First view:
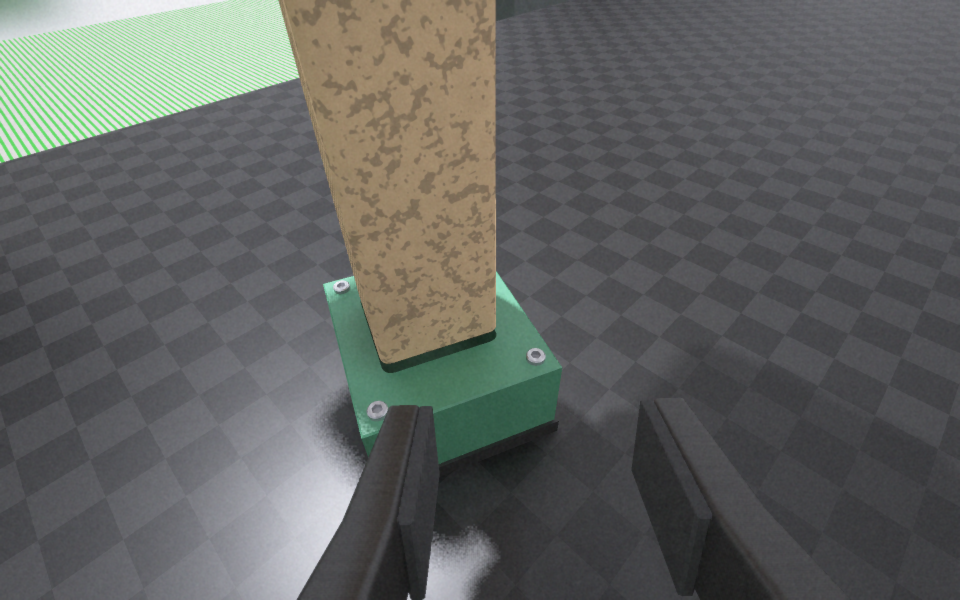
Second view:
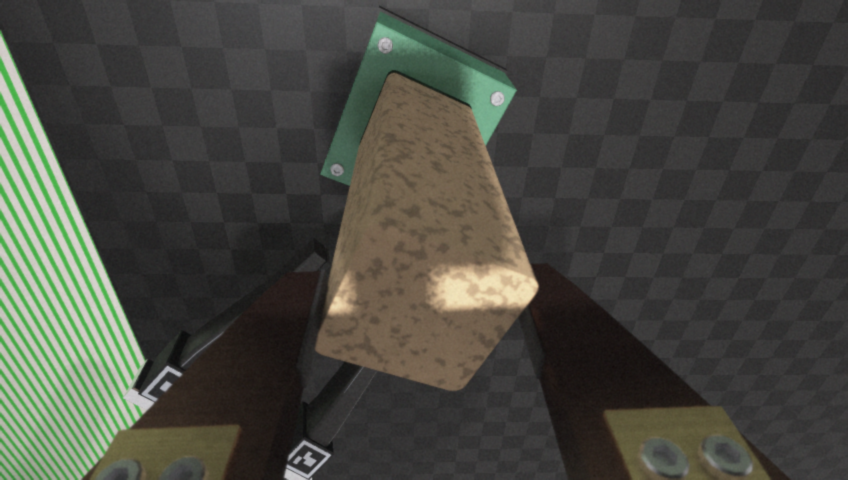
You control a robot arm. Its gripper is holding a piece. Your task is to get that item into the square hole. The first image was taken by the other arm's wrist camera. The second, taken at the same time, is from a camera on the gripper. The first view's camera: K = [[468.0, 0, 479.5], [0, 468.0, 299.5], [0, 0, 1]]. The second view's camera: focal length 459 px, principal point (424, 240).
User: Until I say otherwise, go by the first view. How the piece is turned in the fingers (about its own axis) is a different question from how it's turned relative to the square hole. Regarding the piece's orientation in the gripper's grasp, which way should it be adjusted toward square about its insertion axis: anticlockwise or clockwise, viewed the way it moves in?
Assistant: Anticlockwise
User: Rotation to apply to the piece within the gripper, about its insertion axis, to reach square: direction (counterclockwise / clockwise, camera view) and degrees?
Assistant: counterclockwise, 26°
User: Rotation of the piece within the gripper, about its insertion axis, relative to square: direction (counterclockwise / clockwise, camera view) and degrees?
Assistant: clockwise, 26°
